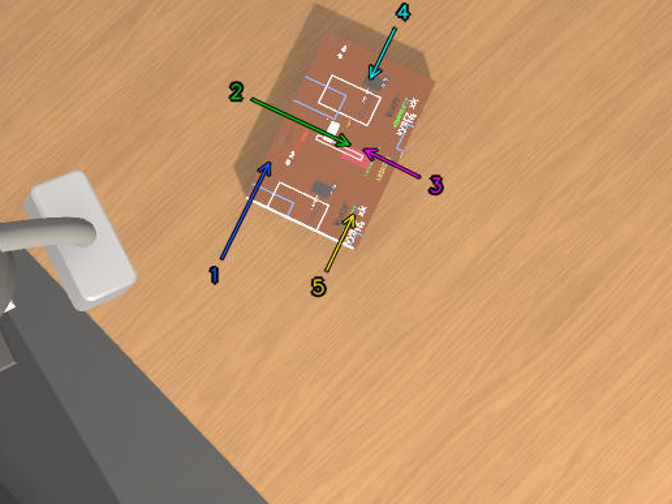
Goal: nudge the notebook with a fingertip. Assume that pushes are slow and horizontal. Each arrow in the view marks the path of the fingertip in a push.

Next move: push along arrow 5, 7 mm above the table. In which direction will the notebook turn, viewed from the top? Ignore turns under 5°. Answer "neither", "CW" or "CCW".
CCW
